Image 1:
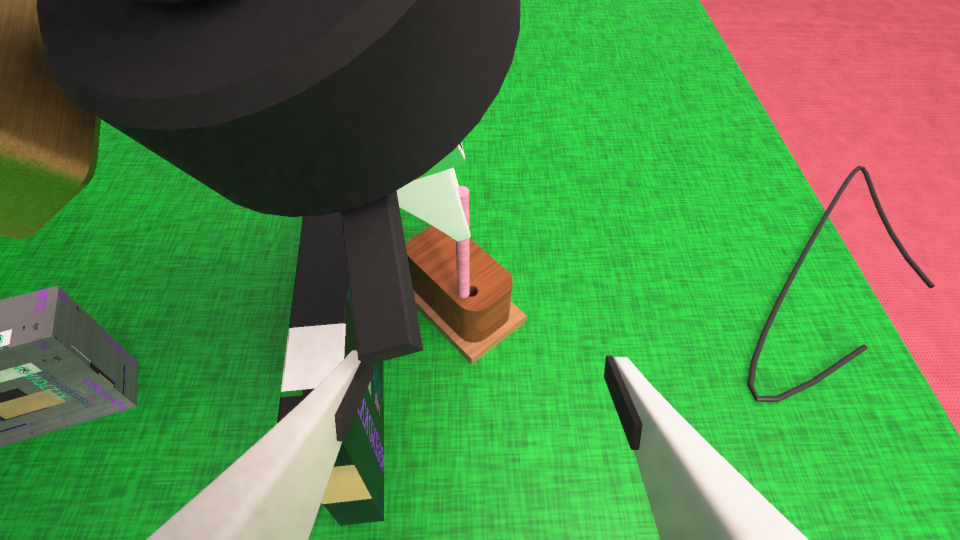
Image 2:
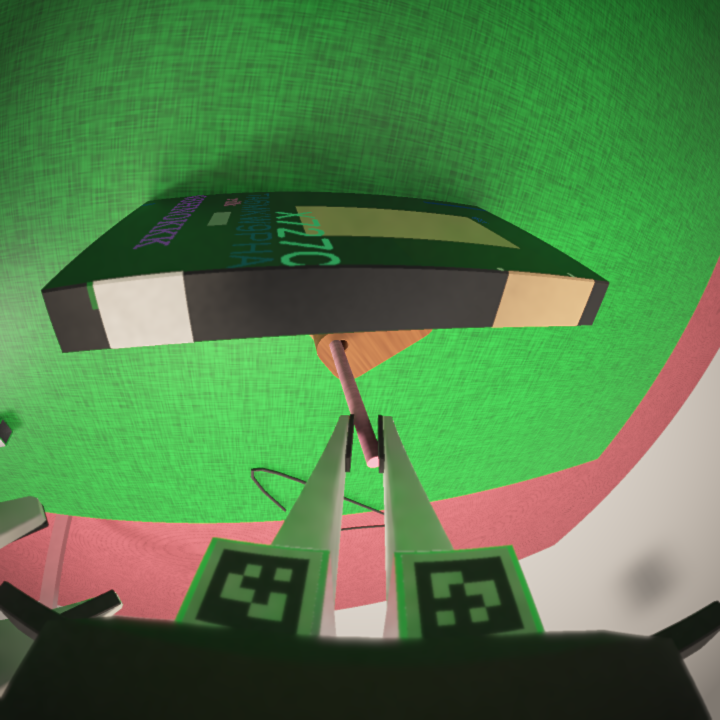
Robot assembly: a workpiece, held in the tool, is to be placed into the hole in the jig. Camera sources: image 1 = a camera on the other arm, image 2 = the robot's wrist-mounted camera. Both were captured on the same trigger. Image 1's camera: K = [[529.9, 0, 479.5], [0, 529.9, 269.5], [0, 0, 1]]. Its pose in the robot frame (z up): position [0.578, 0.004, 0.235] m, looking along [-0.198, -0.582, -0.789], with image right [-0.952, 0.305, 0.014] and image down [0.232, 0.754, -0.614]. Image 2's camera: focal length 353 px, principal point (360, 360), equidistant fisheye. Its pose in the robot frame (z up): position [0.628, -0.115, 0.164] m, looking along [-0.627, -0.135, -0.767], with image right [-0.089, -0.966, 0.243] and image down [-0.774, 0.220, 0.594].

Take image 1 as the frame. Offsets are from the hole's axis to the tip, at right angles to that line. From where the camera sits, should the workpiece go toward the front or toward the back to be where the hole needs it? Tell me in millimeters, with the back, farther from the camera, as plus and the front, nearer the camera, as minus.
+4.2 mm
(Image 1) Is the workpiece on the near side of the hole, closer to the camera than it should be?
Yes
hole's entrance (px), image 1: (471, 290)
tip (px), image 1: (463, 293)
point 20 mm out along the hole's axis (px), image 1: (471, 262)
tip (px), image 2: (335, 345)
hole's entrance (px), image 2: (342, 346)
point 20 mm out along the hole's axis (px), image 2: (352, 375)
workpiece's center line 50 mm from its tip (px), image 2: (366, 434)
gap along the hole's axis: 4.1 mm
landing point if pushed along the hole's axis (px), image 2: (333, 339)
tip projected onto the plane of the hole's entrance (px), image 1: (463, 298)
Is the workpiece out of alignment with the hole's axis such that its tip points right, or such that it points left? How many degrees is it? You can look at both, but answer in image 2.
0 degrees
